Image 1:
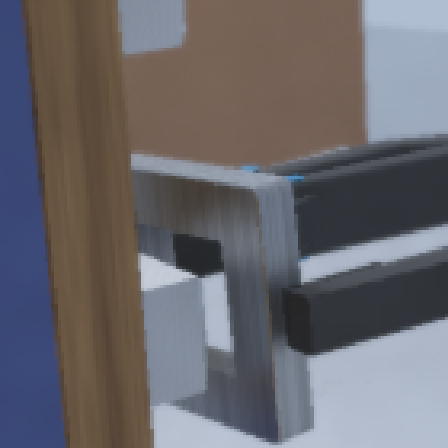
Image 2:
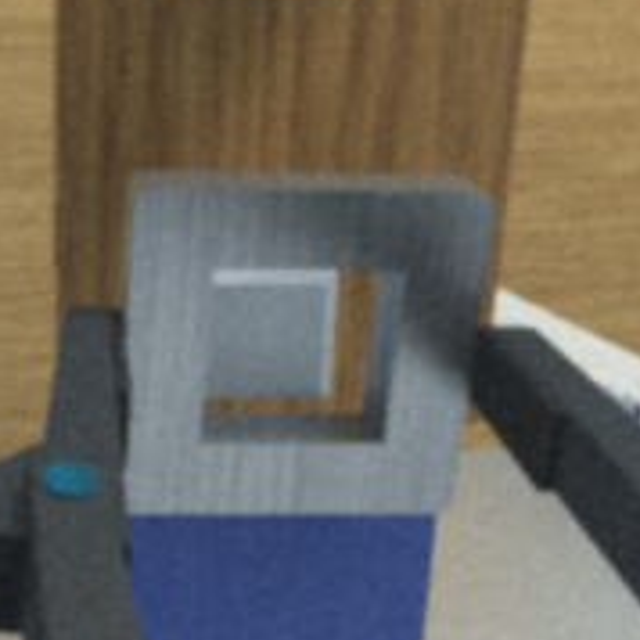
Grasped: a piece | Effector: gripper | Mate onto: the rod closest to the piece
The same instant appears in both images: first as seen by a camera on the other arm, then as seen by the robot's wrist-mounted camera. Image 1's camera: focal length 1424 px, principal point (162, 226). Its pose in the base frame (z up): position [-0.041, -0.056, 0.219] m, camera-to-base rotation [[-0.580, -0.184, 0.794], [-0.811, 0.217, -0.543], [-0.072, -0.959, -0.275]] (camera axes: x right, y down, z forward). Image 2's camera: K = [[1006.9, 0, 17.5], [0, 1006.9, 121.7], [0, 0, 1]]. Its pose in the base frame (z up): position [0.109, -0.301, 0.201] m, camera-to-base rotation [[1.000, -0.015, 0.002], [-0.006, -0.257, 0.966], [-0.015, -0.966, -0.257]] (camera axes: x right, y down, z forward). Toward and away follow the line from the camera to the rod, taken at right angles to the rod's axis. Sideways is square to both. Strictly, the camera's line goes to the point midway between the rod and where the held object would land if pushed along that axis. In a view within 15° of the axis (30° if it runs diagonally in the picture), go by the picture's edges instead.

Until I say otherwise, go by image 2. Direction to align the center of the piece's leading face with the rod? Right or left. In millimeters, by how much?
left, 2.6 mm
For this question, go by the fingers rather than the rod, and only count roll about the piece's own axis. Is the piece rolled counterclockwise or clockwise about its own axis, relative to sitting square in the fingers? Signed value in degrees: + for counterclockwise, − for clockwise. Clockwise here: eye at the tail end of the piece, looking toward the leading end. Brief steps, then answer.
Across its leading end, its midline runs from (117, 330) to (446, 333)
Square in the fingers, that would run from (117, 330) to (446, 333)
So it's rolled about 0°
=> 0
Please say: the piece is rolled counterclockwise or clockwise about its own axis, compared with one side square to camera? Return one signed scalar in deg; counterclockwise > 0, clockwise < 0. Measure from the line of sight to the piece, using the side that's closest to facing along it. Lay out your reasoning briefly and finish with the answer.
Across its leading end, its midline runs from (117, 330) to (446, 333)
Square to the camera, that would run from (143, 419) to (427, 241)
So it's rolled about 36° clockwise
=> -36
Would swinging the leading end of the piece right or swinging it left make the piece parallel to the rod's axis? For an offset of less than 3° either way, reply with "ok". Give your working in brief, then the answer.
Leading end at (282, 332)
10 mm back along its center line: (308, 369)
If it were straight, that would be at (300, 371)
The difference has a component of 7.6 px right
At about 8.64 px/mm, that's 7.6 / 8.64 = 0.9 mm
Its tail end leans asin(0.9 / 10) = 5° that way, so its leading end points left
=> right
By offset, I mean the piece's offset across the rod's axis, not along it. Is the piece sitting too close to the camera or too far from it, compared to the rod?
Too close
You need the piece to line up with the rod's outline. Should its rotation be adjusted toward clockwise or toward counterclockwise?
It should be adjusted toward counterclockwise.
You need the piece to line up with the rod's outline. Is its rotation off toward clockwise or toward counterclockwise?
It's off toward clockwise.
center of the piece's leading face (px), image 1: (184, 298)
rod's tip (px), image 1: (179, 316)
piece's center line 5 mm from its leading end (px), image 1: (207, 290)
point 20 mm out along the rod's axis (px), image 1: (276, 288)
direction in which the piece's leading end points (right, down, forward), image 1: [-0.79, 0.24, -0.57]
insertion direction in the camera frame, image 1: [-0.84, 0.21, -0.50]
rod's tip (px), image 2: (263, 338)
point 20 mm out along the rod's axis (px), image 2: (297, 422)
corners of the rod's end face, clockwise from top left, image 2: (205, 283), (326, 284), (318, 391), (201, 390)
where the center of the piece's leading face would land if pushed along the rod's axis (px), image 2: (279, 323)
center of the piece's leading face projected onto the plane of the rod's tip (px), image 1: (172, 301)
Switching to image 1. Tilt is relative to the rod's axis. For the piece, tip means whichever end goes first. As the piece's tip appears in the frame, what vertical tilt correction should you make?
Tip tilted up
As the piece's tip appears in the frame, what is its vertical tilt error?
Tip tilted down
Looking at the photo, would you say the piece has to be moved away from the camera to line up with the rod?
No
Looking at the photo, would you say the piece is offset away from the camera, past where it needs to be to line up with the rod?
Yes
